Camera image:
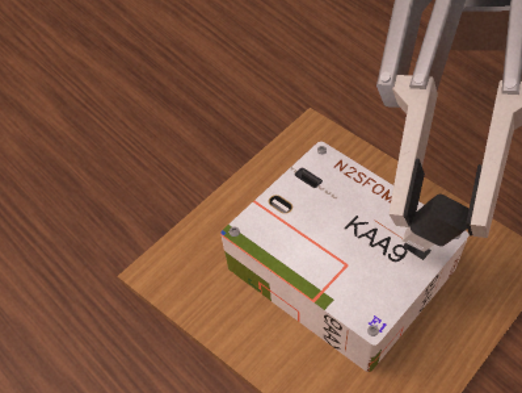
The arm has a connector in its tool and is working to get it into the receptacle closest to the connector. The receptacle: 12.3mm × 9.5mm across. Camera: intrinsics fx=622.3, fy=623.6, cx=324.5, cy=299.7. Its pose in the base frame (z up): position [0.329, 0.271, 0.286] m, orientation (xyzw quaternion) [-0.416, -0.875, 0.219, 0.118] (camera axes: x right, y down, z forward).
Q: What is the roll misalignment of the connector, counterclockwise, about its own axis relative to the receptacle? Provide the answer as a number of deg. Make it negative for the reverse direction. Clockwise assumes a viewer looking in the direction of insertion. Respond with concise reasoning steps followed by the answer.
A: Across its tip, its midline runs from (403, 235) to (425, 246)
Matched to the receptacle, that would run from (405, 231) to (423, 249)
So it's rolled about 20° counterclockwise
=> 20
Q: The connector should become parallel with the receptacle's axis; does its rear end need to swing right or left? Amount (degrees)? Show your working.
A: Tip at (414, 240)
30 mm back along its center line: (445, 216)
If it were straight, that would be at (425, 199)
The difference has a component of 23.7 px right
At about 2.43 px/mm, that's 23.7 / 2.43 = 9.8 mm
Its rear end leans asin(9.8 / 30) = 19° that way, so its tip points left
=> 19° left
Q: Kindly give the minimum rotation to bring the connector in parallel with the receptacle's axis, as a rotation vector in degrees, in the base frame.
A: [21, -1, 0]
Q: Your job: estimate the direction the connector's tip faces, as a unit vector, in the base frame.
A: [-0.02, -0.36, -0.93]
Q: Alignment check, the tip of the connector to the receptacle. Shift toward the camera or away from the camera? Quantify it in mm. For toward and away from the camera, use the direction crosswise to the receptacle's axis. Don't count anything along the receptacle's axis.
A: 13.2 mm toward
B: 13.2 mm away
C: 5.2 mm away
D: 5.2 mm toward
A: C
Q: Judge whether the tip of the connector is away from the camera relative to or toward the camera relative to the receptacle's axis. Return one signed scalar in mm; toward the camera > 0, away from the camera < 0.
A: 5.2
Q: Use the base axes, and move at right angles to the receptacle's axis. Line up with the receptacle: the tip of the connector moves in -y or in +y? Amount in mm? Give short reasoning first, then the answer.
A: Move right ≈ 1.9 mm, along [-0.38, 0.93, 0.00]
Move away from the camera ≈ 5.2 mm, along [-0.93, -0.38, 0.00]
y: 1.9 × 0.93 + 5.2 × -0.38 = -0.2 mm
=> 0.2 mm -y
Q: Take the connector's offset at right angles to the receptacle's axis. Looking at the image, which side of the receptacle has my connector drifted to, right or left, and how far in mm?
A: Left, 1.9 mm
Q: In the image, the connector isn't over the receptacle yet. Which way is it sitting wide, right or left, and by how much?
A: Left, 1.9 mm
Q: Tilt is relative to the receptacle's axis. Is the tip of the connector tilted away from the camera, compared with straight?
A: Yes
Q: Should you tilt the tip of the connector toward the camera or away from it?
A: toward
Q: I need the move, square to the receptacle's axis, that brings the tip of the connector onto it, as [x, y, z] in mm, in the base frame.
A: [-5.5, -0.2, 0.0]
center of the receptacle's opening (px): (416, 248)
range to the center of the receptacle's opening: 30.3 cm
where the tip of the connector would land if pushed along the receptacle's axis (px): (410, 256)
